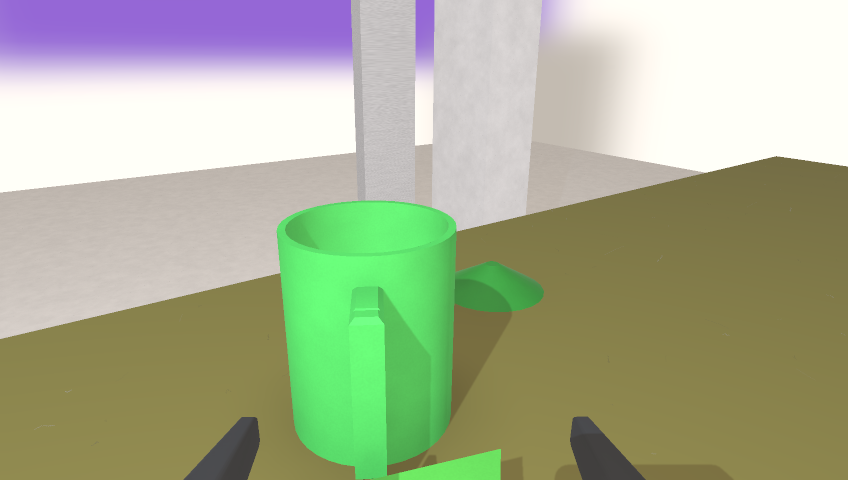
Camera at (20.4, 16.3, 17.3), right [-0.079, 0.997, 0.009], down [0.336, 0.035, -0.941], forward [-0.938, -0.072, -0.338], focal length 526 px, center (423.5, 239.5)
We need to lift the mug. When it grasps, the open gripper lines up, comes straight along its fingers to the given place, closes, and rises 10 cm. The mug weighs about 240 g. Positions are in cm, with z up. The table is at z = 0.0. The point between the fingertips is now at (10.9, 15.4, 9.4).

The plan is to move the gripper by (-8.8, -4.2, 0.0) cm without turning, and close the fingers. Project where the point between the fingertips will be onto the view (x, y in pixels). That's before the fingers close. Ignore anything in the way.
(327, 268)

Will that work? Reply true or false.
false

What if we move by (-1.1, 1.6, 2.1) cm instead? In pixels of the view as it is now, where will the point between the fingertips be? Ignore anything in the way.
(490, 324)

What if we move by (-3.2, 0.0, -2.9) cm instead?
(425, 436)

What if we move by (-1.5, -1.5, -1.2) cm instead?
(361, 425)
